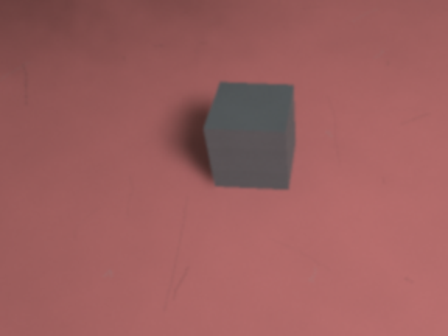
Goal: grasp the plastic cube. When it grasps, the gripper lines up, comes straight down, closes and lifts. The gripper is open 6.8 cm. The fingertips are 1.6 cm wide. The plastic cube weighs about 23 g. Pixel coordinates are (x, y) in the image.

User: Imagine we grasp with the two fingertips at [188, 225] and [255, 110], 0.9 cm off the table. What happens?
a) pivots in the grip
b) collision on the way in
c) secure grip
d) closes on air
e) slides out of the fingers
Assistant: c
